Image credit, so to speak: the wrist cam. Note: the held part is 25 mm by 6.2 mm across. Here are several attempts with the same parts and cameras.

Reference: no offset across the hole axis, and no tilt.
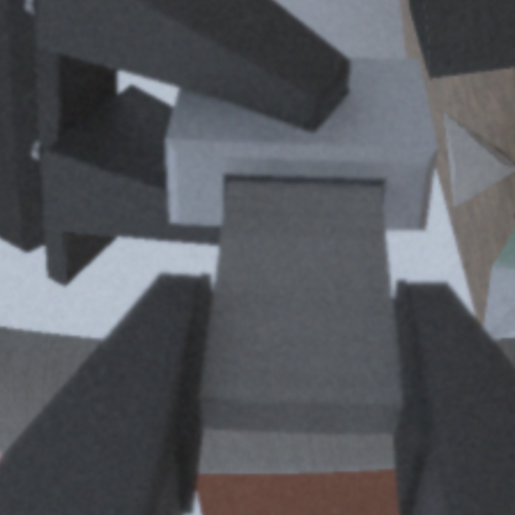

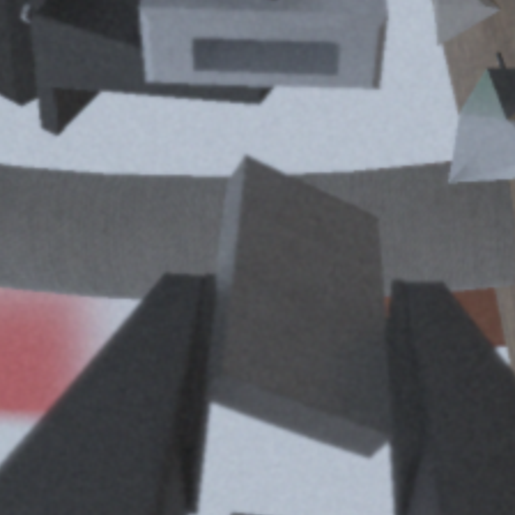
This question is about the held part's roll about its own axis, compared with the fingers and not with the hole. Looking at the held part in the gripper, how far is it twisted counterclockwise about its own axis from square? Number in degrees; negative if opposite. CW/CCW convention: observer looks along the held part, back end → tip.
-28

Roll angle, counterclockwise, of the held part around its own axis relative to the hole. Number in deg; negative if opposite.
-28

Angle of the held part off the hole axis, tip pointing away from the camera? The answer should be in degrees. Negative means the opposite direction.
11

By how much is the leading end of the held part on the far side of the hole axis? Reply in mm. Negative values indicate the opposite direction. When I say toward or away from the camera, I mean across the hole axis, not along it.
8

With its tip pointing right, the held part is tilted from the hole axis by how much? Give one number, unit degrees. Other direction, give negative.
0

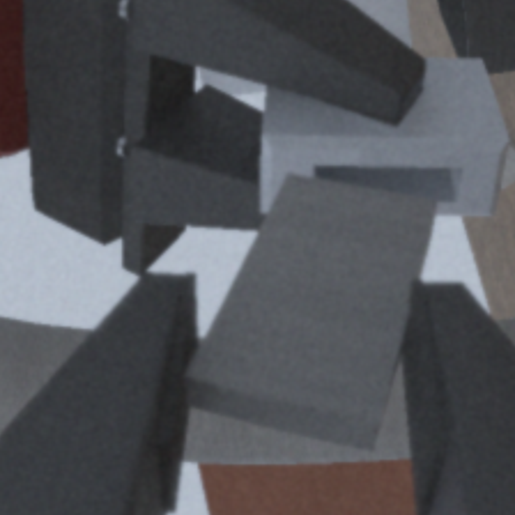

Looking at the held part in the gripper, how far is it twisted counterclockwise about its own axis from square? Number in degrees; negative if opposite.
0

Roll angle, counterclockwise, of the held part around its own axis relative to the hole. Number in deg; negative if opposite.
0

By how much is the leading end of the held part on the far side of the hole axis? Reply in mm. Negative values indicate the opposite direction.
-7

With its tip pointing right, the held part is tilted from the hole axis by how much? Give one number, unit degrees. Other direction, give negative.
15

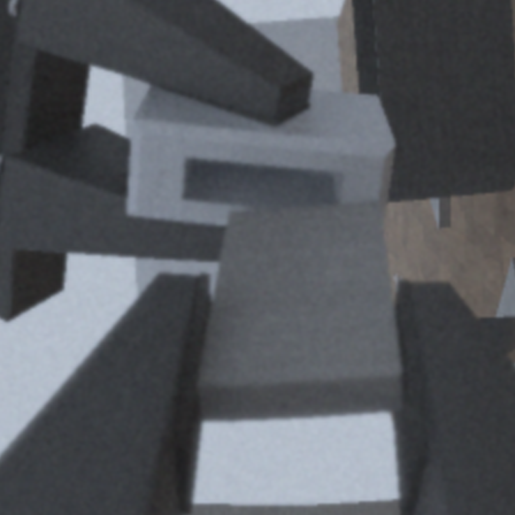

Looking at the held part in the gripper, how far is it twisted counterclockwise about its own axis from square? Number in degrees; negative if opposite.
8

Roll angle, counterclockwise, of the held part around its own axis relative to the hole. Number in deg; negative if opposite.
12

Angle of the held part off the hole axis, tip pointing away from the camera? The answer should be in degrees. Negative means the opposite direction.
-5

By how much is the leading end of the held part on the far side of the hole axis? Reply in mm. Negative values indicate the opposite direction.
6

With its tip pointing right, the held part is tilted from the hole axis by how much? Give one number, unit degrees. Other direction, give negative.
2

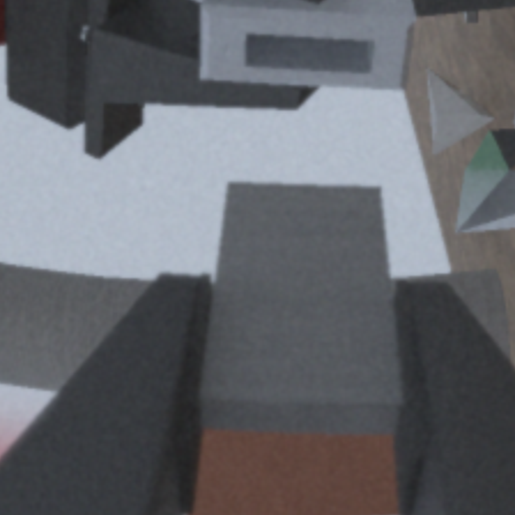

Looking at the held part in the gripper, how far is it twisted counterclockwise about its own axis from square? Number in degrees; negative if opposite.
0

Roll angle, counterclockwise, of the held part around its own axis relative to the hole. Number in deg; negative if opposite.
2

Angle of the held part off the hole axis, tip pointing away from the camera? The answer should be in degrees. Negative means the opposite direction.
0

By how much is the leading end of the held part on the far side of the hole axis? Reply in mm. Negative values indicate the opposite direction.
2

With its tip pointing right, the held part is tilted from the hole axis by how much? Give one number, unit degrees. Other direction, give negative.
0
